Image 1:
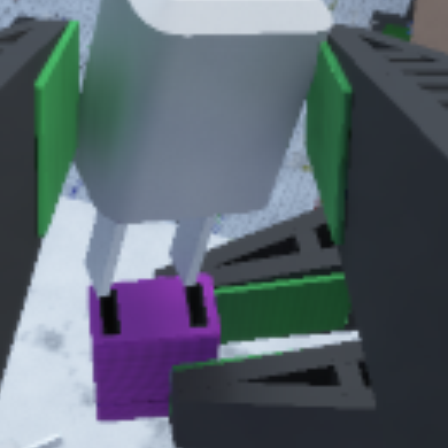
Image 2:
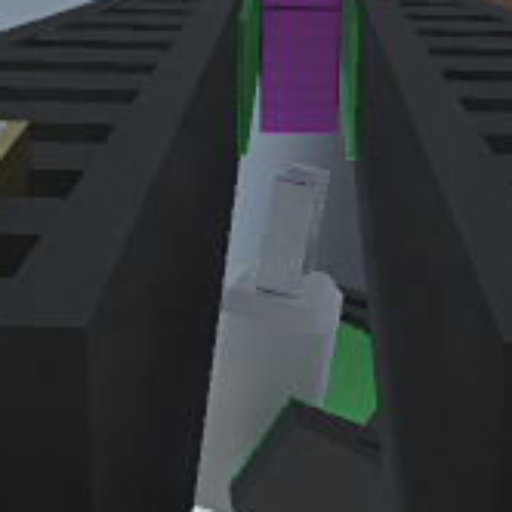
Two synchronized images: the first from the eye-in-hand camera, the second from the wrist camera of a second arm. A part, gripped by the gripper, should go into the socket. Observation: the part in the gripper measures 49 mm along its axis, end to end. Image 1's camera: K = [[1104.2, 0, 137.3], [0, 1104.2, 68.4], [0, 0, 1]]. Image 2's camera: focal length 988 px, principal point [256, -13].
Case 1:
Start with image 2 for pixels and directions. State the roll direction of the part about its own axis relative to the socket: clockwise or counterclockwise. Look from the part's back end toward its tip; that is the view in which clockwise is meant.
Counterclockwise
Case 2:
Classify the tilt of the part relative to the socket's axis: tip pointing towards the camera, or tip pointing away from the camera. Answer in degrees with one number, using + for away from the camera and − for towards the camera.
14
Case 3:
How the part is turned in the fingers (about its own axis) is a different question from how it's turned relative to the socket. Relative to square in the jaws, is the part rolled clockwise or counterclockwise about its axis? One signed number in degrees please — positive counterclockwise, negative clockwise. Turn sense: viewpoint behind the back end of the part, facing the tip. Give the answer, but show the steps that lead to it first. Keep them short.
Across its tip, its midline runs from [283, 168] to [324, 178]
Square in the fingers, that would run from [283, 170] to [323, 176]
So it's rolled about 23° counterclockwise
So: 23
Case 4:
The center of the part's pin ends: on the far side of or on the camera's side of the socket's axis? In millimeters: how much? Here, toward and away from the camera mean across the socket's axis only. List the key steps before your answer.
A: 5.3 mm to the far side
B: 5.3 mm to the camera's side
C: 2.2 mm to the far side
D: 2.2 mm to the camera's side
Image 2: tip at [303, 173], socket at [296, 110]
Image 1: tip at [138, 276], socket at [153, 308]
Let g be the gap along the axis, d the offset away from image 2's camera, and s the offset to the right in image 2
s ≈ 1.3 mm
In image 2 it looks 9.4 mm out along the axis: 0.93 g - 0.36 d = 9.4
In image 1 it looks -2.0 mm across the axis (right is positive): -0.99 d + 0.17 s = -2.0
Solving: g = 11.0 mm, d = 2.2 mm
So: C
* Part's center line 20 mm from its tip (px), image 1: [170, 165]
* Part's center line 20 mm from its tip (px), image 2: [278, 304]
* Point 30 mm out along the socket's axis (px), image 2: [292, 295]
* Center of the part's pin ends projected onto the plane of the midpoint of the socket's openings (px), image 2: [305, 104]
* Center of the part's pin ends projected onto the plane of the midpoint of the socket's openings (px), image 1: [139, 318]
